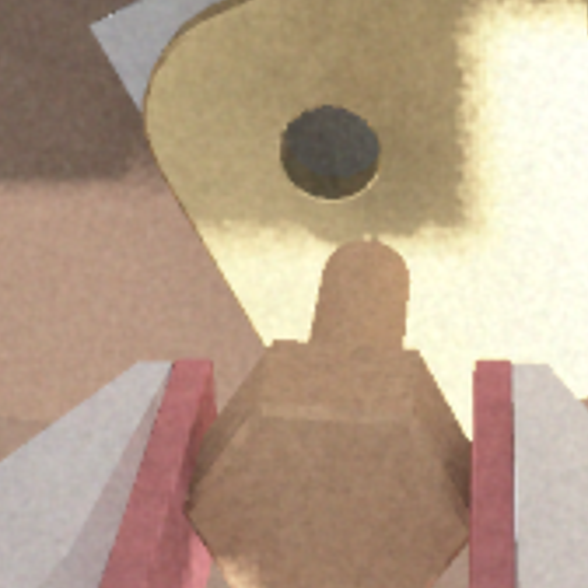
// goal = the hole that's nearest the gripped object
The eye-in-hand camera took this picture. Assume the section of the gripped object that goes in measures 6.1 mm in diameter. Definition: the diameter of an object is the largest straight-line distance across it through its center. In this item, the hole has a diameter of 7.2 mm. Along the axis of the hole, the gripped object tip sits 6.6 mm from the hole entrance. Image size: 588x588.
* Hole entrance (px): [329, 154]
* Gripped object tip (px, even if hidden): [366, 275]
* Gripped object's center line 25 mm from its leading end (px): [336, 479]
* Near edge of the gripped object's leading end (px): [373, 243]
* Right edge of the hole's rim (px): [379, 165]
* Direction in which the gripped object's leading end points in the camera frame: [0.00, -0.39, 0.92]
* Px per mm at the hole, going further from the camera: 12.8
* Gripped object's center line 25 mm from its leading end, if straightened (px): [331, 479]
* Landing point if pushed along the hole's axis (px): [373, 234]

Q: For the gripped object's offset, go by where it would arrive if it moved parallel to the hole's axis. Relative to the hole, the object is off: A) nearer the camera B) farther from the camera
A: B

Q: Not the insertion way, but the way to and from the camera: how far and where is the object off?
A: 5.5 mm too far from the camera
